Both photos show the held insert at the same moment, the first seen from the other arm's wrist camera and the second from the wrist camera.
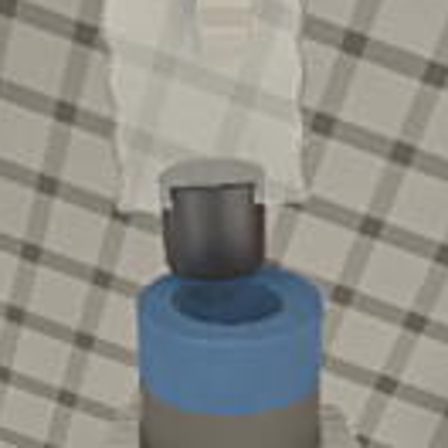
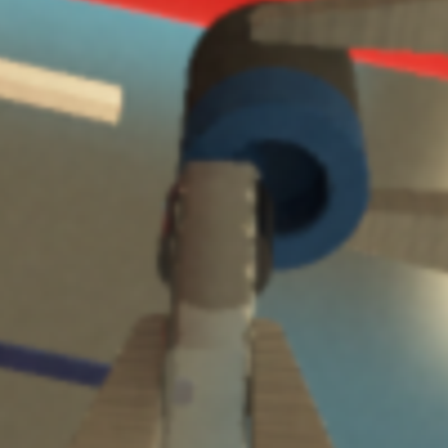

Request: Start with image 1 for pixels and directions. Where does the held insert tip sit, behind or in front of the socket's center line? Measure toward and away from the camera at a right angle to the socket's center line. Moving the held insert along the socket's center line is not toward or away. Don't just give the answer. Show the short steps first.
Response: Image 1: leading end at (216, 261), socket at (229, 299)
Image 2: leading end at (218, 208), socket at (273, 190)
Let g be the gap along the axis, d the offset away from image 1's camera, and s the offset to the right in image 1
s ≈ -1.9 mm
In image 1 it looks 5.3 mm out along the axis: 0.9 g + 0.43 d = 5.3
In image 2 it looks -7.2 mm across the axis (right is positive): -0.99 d + 0.1 s = -7.2
Solving: g = 2.5 mm, d = 7.1 mm
Answer: Behind
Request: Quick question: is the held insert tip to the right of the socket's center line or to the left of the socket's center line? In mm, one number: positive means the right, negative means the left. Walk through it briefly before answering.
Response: Leading end at (216, 261), socket at (229, 299)
Gap along the axis ≈ 2.4 mm
Pushed straight in, it lands at (216, 277)
Its miss has a component of 13.3 px to the left
Scale that way ≈ 7.18 px/mm
Offset = 13.3 / 7.18 = 1.9 mm
Answer: -1.9
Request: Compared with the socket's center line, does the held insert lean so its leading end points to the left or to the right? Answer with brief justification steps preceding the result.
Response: Leading end at (216, 261)
20 mm back along its center line: (208, 122)
If it were straight, that would be at (214, 122)
The difference has a component of 6.1 px to the left
At about 7.56 px/mm, that's 6.1 / 7.56 = 0.8 mm
Its back end leans asin(0.8 / 20) = 2° that way, so its leading end points to the right
Answer: Right
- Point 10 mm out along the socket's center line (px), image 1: (229, 230)
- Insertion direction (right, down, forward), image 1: [0.00, 0.87, 0.49]
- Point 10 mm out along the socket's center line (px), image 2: (274, 229)
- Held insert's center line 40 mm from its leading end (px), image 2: (205, 404)
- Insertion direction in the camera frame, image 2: [0.02, -0.53, 0.84]
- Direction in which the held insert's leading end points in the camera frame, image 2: [0.03, -0.57, 0.82]
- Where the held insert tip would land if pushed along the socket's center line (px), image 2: (219, 199)
